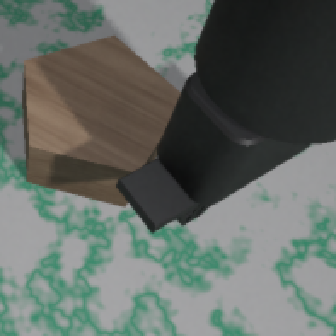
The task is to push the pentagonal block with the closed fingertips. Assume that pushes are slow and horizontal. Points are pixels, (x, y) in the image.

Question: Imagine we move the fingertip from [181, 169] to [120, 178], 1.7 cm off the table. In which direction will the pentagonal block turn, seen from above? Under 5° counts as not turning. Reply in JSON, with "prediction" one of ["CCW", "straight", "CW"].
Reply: {"prediction": "CW"}
